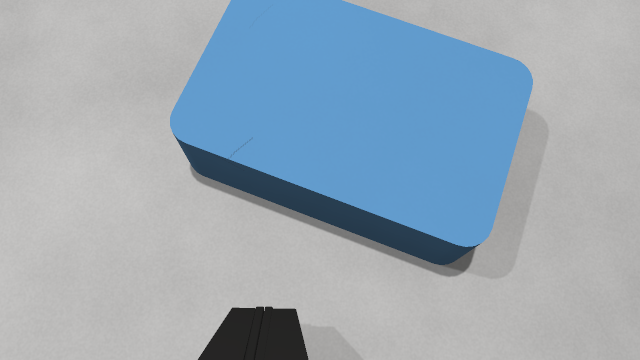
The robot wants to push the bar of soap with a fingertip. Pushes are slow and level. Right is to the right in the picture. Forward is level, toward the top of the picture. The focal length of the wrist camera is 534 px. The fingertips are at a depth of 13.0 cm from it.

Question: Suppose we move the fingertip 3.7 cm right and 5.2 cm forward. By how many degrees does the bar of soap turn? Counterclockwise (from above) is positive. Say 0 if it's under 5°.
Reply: 33
